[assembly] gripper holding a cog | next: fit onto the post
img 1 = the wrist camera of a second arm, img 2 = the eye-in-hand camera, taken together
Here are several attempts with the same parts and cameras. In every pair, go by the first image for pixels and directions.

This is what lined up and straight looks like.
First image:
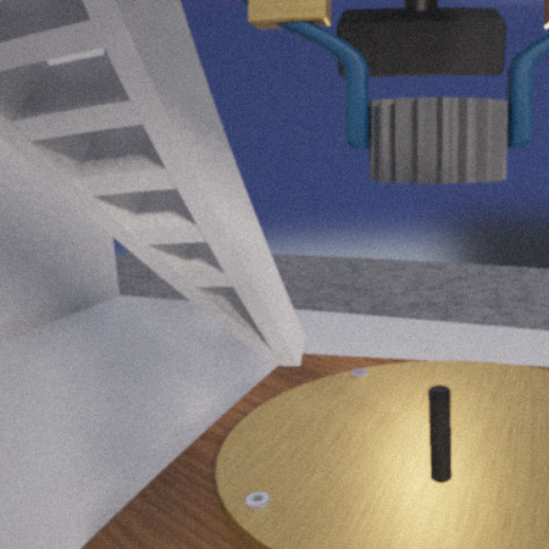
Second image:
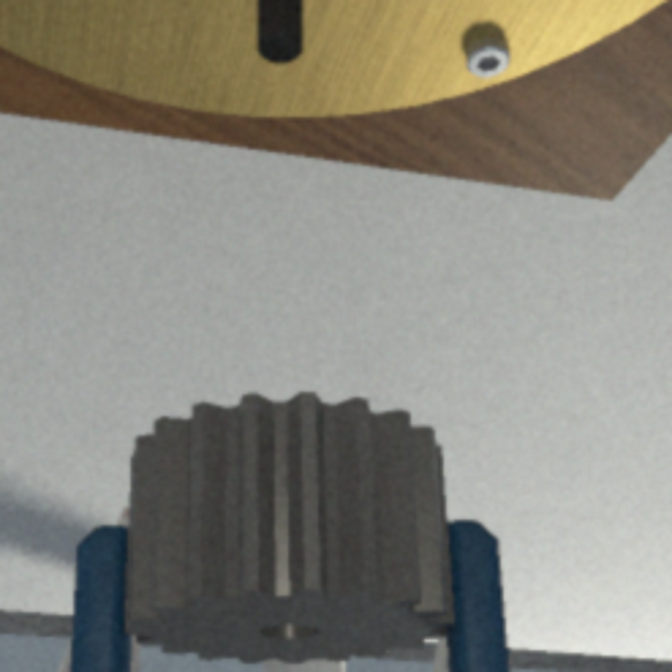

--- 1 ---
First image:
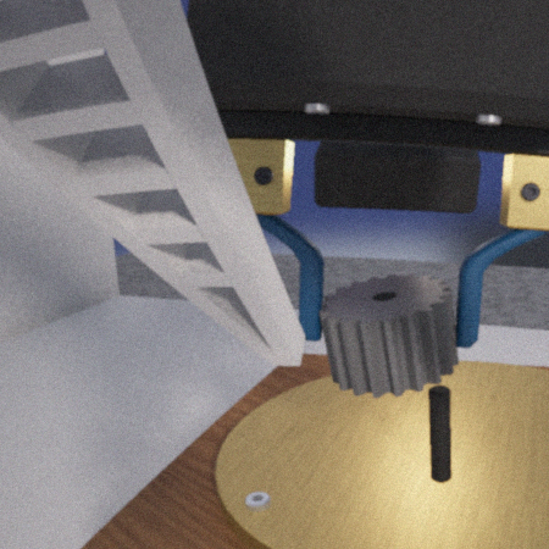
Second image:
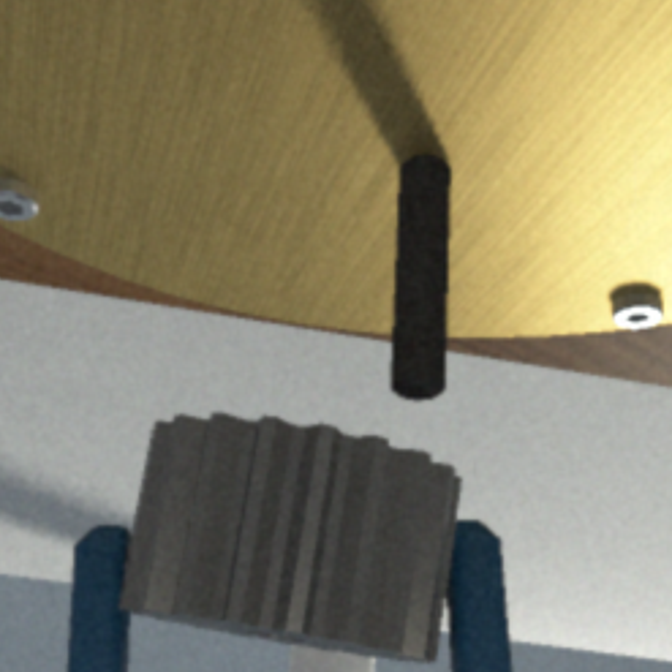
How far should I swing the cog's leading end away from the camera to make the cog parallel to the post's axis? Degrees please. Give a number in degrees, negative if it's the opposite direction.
-6
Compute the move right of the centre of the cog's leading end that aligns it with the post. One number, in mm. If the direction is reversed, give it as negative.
10.8

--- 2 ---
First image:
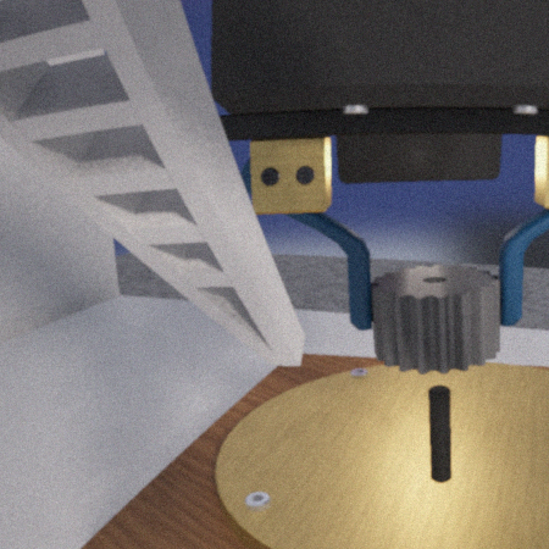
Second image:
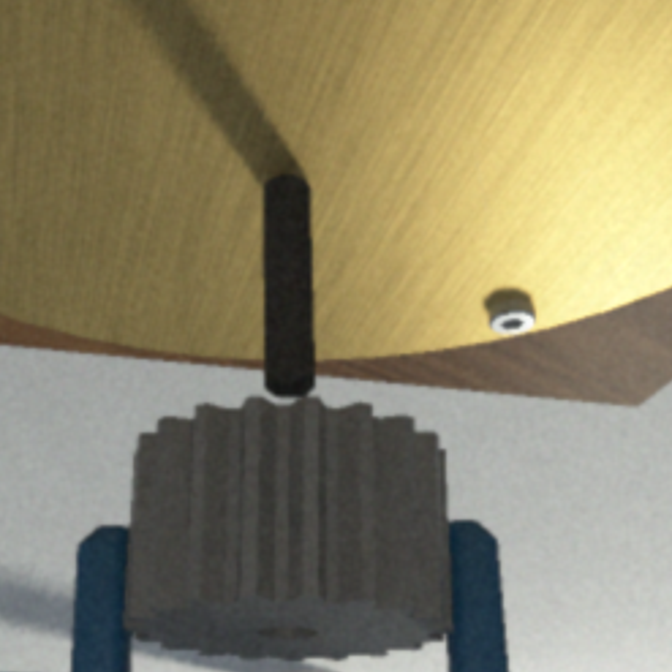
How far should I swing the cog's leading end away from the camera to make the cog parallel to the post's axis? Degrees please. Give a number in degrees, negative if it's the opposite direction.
-2
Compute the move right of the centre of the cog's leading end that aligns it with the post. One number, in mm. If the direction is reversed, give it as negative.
0.4
